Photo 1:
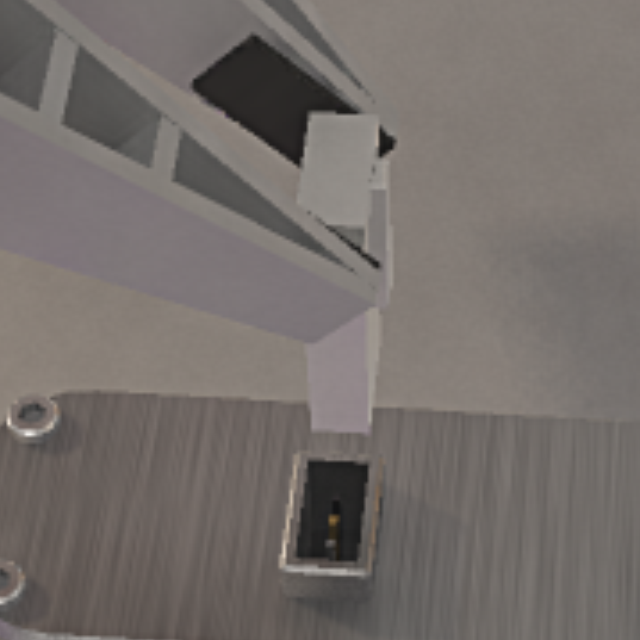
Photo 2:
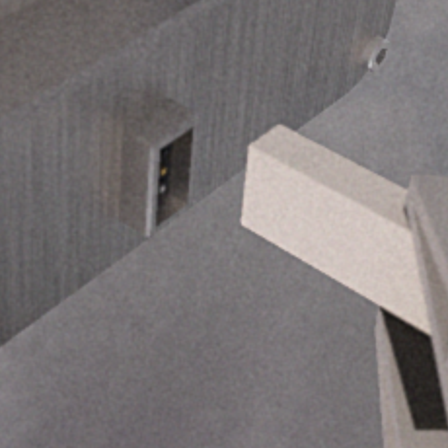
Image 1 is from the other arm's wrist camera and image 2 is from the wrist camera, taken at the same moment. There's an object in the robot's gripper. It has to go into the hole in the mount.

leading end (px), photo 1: [346, 387]
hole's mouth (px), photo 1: [332, 510]
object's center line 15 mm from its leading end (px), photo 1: [341, 267]
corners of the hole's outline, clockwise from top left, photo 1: [307, 459], [369, 462], [357, 562], [294, 558]
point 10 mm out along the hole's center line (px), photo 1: [328, 439]
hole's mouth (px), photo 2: [174, 177]
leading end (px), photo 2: [257, 173]
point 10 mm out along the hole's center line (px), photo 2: [246, 219]
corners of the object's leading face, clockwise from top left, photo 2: [247, 144], [277, 122], [267, 200], [238, 222]
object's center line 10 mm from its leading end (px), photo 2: [338, 217]
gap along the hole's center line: 10.1 mm
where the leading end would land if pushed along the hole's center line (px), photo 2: [182, 132]
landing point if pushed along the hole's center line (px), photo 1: [349, 459]
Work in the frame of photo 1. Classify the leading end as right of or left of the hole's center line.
right
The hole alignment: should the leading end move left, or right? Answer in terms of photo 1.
left
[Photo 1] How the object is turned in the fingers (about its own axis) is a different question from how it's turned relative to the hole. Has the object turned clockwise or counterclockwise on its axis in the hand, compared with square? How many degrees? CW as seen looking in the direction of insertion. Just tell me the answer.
0°
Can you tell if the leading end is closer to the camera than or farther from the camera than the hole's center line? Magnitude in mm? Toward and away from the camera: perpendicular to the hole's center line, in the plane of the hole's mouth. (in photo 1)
5.6 mm farther
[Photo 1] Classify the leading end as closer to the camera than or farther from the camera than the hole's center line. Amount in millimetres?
5.6 mm farther
